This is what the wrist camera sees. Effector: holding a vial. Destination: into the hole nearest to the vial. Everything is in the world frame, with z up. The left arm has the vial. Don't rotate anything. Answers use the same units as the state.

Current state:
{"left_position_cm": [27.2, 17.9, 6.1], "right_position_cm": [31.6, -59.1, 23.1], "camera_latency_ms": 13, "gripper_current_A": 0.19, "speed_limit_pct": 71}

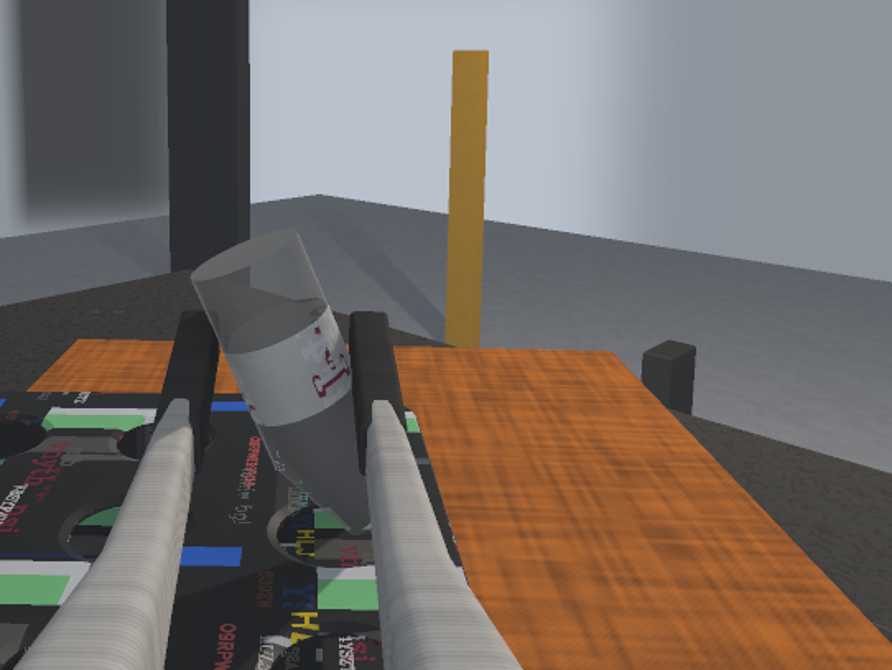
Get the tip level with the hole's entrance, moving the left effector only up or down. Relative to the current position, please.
[0.0, 0.0, -0.3]

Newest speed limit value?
71%

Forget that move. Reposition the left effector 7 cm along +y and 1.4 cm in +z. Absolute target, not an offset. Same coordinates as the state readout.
[27.2, 24.9, 7.5]
